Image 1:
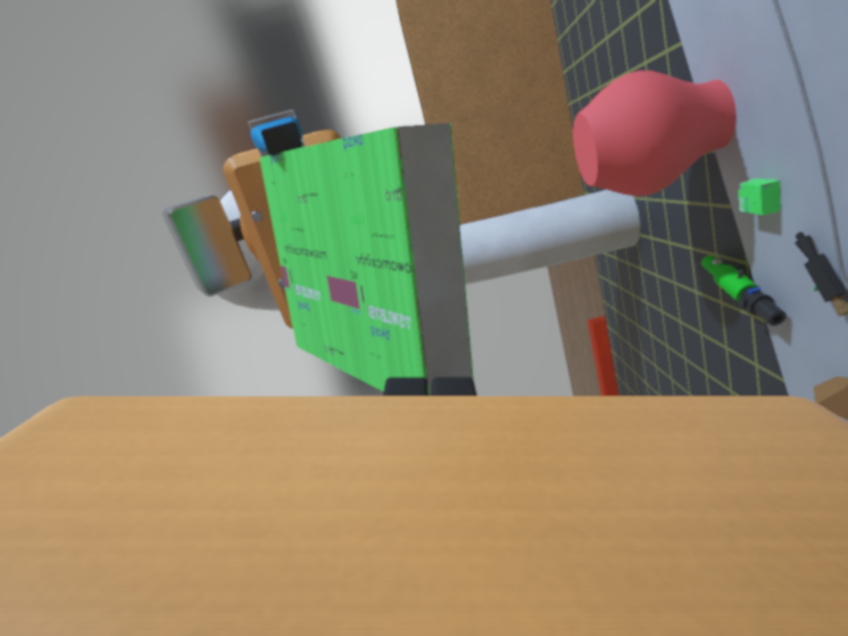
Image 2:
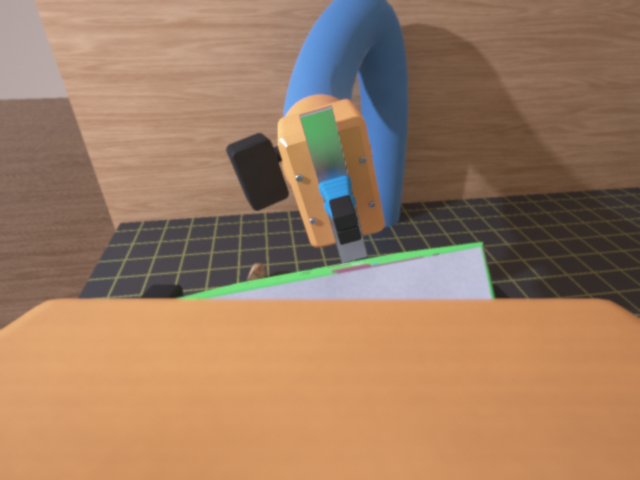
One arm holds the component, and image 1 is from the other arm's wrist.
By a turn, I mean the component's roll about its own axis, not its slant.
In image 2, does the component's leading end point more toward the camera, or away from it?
away
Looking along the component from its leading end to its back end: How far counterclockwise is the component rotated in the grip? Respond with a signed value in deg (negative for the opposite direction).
-11
